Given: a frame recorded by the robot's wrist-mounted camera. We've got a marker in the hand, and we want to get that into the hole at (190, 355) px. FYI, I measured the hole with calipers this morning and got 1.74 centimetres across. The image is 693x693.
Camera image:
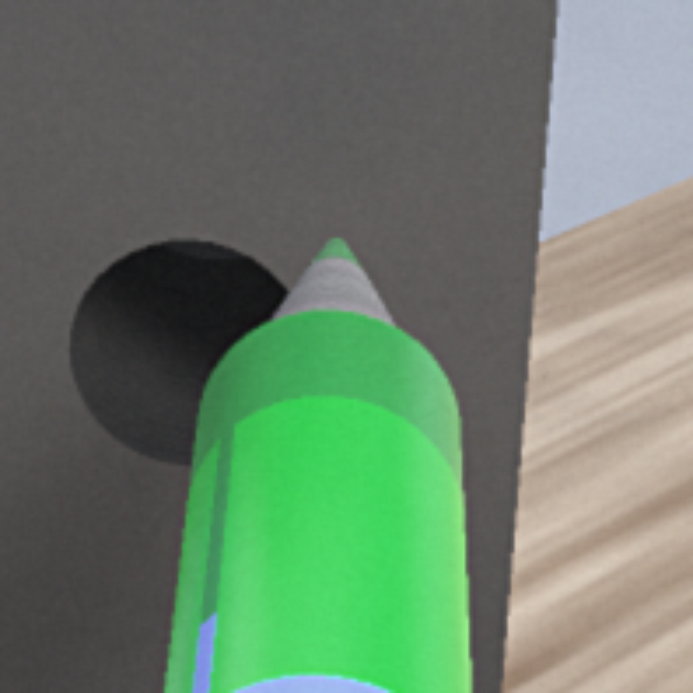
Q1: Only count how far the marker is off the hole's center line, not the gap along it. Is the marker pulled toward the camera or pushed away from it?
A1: pulled
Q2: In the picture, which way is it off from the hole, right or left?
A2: right
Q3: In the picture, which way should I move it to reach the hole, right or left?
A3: left
